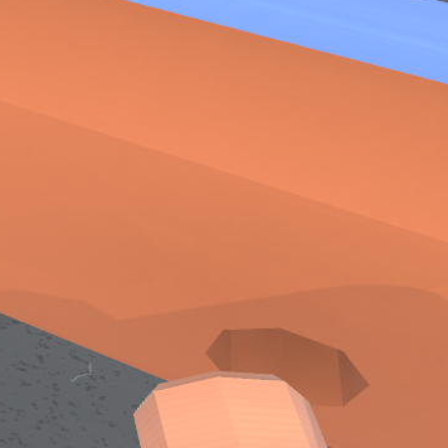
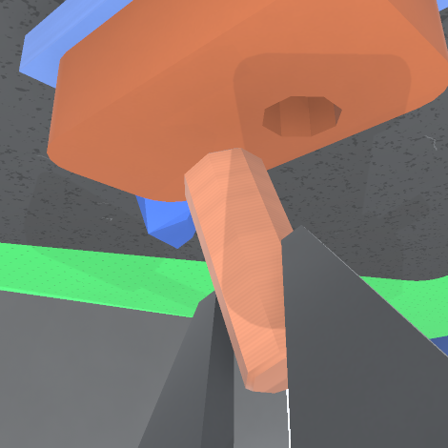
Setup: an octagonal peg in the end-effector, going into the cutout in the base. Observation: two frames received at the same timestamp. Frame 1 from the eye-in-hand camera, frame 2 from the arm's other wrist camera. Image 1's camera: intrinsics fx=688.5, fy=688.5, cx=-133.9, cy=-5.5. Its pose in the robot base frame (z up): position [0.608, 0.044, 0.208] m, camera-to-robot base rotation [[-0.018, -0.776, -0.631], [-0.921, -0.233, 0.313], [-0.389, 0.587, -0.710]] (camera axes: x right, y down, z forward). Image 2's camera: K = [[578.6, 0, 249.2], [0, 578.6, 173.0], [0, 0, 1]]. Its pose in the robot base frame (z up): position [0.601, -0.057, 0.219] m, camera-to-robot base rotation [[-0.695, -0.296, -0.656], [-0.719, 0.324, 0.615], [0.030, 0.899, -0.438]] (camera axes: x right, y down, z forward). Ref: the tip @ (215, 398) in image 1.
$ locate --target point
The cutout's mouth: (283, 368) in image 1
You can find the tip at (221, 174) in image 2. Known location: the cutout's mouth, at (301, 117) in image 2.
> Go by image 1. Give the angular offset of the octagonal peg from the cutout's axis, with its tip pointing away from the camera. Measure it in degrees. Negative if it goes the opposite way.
-8.3
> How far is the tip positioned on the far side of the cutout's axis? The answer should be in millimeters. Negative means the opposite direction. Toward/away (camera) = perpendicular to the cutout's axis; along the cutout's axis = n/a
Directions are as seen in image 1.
-16
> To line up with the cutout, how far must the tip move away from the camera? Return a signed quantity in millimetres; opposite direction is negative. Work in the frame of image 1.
+16
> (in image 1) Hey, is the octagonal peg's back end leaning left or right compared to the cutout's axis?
Right
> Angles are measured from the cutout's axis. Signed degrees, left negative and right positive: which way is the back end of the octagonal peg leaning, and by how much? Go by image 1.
+19.1°
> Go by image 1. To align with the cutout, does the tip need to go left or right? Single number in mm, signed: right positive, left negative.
+7
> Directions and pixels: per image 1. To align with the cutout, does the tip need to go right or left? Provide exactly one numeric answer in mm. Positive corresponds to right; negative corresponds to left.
+7
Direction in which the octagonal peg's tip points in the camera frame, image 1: [0.04, -0.66, 0.75]
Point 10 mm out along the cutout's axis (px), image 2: (304, 157)
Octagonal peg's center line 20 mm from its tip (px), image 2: (251, 251)
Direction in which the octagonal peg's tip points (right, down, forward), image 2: [-0.31, -0.74, 0.60]
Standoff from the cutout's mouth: 14 mm
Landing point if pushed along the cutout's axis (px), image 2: (221, 115)
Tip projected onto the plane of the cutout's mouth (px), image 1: (218, 282)
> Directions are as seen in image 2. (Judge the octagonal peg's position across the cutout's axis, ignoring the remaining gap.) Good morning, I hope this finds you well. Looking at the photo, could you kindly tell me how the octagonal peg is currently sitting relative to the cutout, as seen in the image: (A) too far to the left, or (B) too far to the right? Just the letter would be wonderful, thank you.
A
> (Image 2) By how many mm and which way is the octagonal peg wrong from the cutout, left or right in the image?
18 mm left
